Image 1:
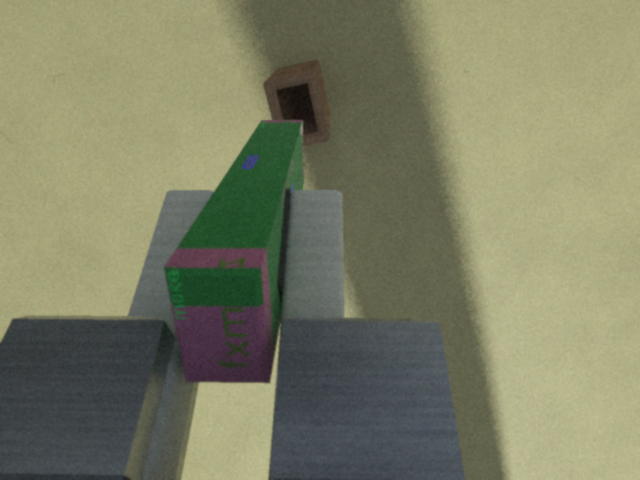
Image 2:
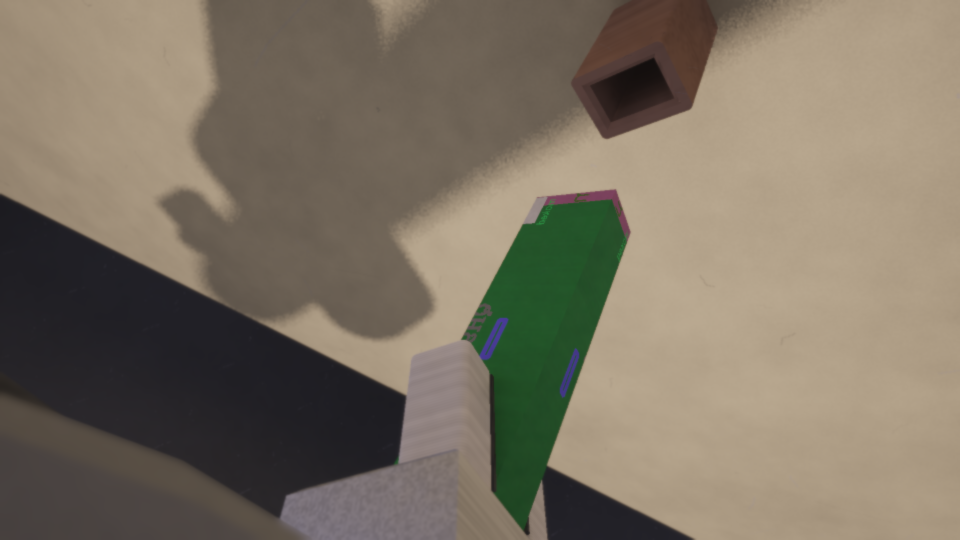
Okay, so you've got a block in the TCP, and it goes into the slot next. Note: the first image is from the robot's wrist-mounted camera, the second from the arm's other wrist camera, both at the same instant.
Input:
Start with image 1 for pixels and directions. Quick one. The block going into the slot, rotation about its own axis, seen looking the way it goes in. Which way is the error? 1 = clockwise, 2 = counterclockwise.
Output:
1
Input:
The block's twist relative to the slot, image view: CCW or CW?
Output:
CW
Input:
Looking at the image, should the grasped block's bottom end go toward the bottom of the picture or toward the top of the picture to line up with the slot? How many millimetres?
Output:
2 mm up
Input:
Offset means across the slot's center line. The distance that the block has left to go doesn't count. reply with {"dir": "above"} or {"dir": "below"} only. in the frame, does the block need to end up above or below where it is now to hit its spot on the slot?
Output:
{"dir": "above"}
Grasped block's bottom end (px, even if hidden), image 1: (283, 150)
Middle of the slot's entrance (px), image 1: (297, 112)
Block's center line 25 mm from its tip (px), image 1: (272, 182)
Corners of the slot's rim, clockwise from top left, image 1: (275, 90), (307, 83), (318, 133), (287, 139)
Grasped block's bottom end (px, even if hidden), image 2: (584, 212)
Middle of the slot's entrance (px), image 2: (630, 94)
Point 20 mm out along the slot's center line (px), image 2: (608, 140)
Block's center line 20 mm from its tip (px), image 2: (552, 284)
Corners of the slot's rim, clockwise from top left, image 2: (588, 88), (652, 59), (673, 101), (609, 125)
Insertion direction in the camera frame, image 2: [0.39, -0.70, 0.60]
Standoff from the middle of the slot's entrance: 45 mm
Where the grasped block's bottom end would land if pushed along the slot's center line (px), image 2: (636, 95)
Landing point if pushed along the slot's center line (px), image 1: (295, 116)
